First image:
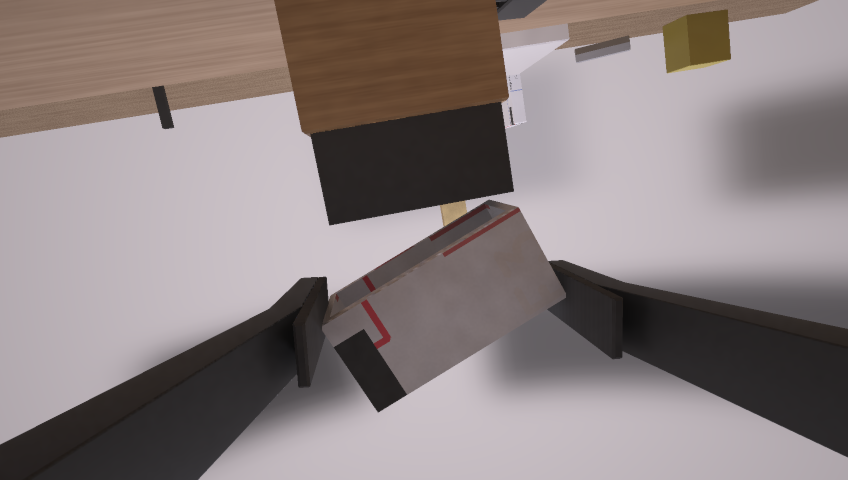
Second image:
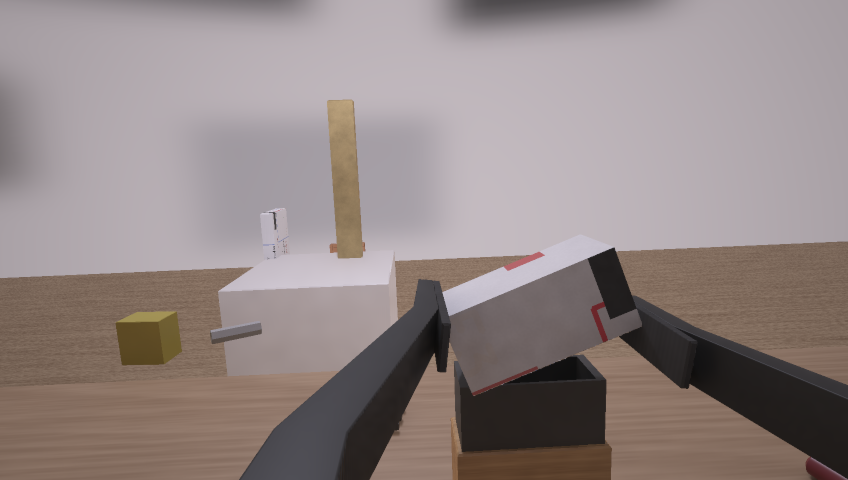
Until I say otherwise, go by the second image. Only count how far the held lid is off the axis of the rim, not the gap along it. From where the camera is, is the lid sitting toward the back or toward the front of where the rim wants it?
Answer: front
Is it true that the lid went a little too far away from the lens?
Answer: No
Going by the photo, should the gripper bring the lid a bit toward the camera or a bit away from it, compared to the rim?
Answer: A bit away from the camera, 6.1 mm.
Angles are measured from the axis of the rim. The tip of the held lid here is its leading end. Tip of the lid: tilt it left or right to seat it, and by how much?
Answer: Left by 20.2°
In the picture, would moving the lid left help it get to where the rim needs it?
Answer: Yes
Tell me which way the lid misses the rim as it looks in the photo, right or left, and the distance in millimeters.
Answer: Right, 6.0 millimeters
